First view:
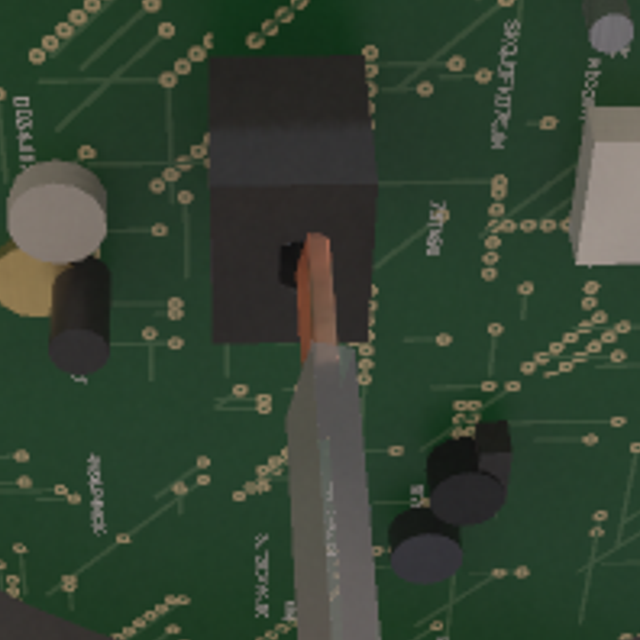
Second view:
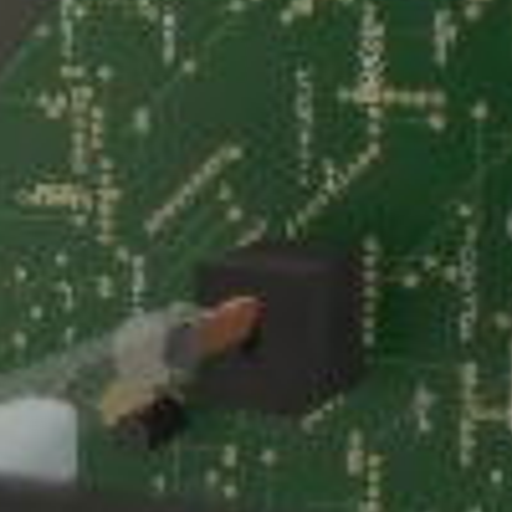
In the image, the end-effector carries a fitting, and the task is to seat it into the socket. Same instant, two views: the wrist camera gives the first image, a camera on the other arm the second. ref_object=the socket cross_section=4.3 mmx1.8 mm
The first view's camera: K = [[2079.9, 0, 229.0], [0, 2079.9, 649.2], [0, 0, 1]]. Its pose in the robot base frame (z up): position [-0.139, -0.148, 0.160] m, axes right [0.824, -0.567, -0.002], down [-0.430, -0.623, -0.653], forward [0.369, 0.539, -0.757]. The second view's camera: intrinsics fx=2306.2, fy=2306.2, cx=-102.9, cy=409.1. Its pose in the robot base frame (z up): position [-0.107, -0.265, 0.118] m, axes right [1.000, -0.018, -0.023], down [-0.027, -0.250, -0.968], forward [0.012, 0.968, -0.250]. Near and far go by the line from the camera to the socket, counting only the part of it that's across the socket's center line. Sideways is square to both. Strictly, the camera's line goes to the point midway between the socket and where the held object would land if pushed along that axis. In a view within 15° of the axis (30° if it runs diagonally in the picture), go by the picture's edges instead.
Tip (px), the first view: [310, 243]
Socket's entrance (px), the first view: [292, 266]
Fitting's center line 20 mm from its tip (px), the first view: [324, 453]
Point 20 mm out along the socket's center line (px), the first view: [304, 473]
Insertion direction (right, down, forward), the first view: [-0.02, -0.76, 0.65]
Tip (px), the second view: [252, 310]
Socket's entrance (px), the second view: [248, 341]
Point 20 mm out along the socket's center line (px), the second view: [152, 387]
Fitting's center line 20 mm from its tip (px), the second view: [155, 355]
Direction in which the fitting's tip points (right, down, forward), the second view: [0.54, -0.22, 0.81]
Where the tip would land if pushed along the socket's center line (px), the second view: [260, 307]
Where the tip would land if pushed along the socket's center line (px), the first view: [309, 227]
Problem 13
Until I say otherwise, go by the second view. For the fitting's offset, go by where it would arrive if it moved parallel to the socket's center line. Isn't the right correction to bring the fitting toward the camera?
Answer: No
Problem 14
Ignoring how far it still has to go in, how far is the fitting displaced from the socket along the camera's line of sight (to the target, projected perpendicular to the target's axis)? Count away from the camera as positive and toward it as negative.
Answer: -2.5 mm
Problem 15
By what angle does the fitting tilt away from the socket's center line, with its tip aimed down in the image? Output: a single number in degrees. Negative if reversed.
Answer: 0.0
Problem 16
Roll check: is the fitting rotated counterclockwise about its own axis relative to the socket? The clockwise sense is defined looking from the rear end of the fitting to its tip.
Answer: No
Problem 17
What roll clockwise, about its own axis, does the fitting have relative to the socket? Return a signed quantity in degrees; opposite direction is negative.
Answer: +13.2
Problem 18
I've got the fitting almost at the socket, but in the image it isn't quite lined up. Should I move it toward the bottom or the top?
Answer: bottom
